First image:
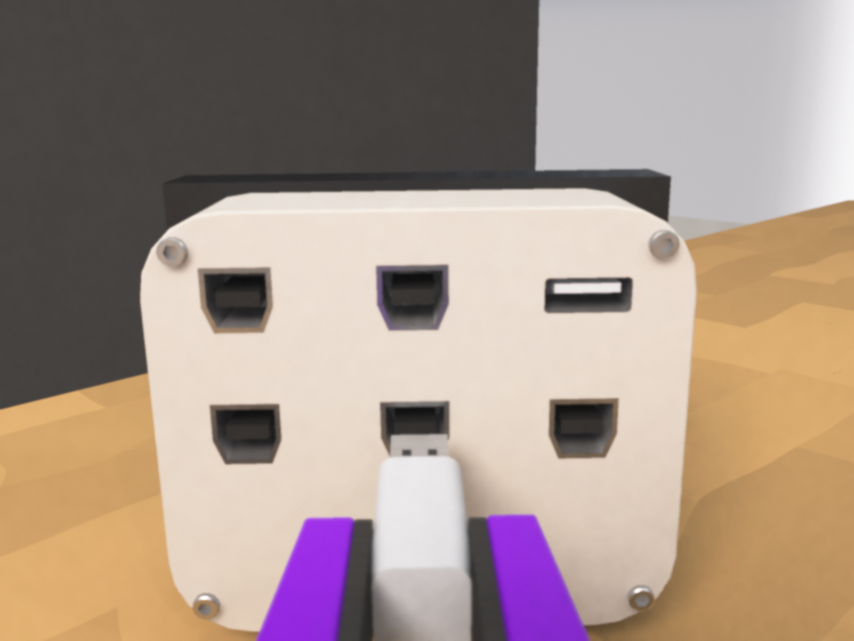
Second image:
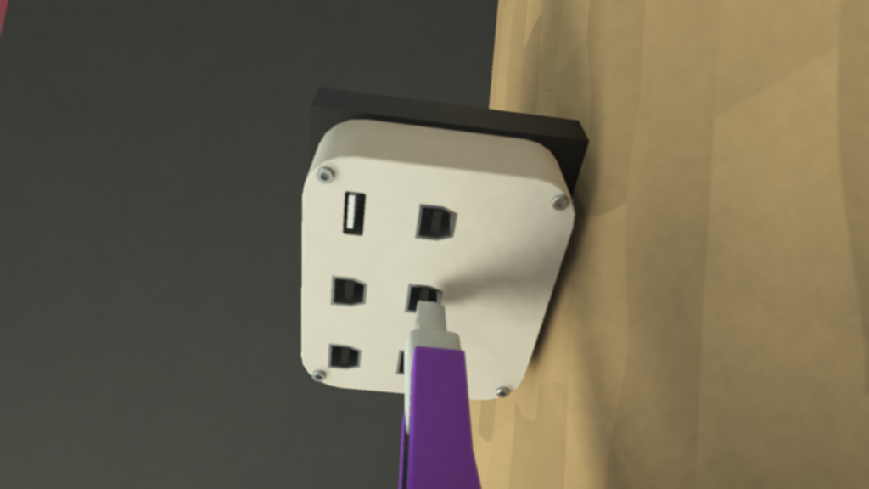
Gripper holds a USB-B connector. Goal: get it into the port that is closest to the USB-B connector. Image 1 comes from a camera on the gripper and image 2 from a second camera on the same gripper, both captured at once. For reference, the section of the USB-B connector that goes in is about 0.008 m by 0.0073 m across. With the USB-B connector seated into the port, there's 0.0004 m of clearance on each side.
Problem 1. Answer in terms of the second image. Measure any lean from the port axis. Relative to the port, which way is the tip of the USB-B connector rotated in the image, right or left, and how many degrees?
Left, 3 degrees
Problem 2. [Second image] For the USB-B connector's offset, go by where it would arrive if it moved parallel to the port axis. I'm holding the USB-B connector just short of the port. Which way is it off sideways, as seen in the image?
Right.
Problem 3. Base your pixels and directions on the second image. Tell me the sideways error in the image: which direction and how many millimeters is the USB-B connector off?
Right, 1.6 mm
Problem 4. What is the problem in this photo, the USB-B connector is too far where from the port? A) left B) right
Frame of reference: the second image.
B
